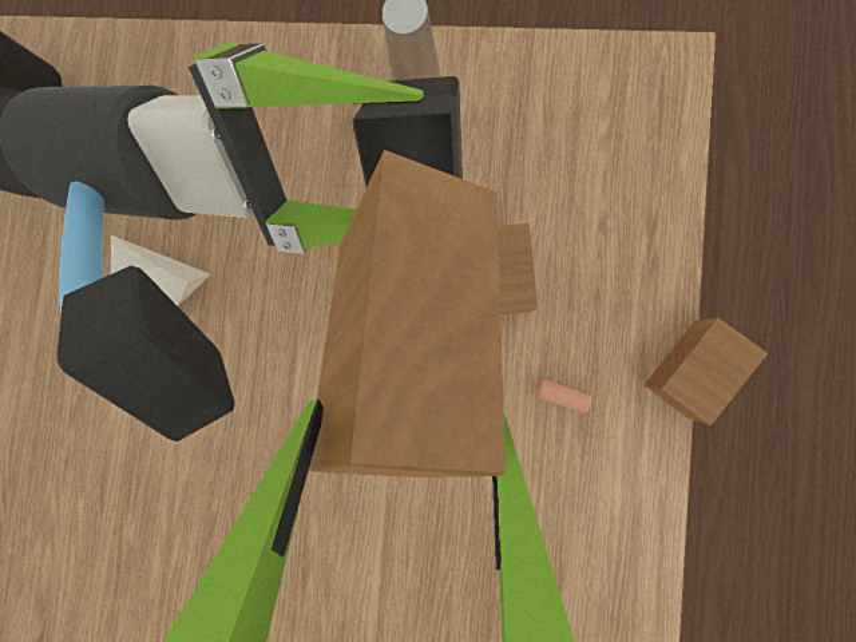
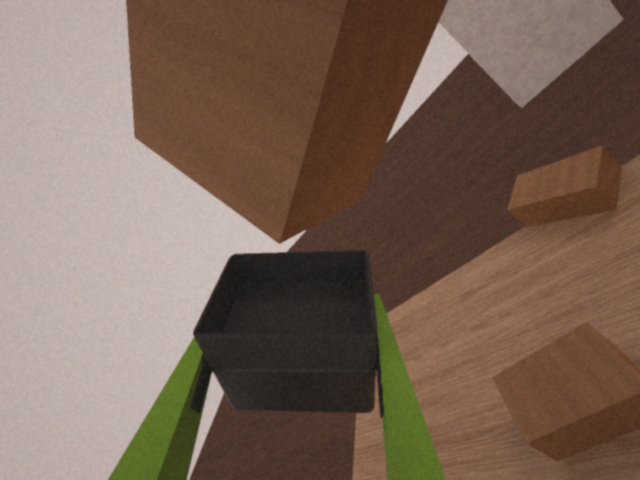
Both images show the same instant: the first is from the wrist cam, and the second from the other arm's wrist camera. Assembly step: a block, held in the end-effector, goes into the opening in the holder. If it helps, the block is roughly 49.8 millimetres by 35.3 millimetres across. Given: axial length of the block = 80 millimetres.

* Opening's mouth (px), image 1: (410, 181)
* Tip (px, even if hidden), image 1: (410, 218)
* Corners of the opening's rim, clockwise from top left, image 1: (354, 119), (450, 113), (456, 233), (378, 235)
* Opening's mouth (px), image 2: (290, 287)
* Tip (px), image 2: (254, 173)
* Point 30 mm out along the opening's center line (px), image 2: (274, 206)
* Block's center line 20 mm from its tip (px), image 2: (268, 95)
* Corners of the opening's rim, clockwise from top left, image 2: (232, 254), (365, 251), (373, 333), (195, 333)
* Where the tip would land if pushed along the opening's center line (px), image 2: (277, 276)
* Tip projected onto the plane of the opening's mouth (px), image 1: (422, 168)
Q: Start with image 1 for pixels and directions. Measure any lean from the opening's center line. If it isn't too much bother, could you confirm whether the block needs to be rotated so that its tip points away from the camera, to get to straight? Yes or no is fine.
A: Yes
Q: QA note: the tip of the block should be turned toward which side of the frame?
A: Right
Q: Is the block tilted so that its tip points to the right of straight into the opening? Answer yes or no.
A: no
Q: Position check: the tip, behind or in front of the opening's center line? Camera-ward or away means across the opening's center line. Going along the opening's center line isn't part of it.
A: In front
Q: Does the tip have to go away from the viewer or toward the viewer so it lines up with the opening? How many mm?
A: 7 mm away
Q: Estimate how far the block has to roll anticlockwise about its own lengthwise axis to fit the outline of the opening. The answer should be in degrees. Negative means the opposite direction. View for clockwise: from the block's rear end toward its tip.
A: +32
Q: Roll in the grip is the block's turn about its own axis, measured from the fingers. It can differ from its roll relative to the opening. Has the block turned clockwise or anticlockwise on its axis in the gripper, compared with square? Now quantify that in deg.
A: 32° clockwise
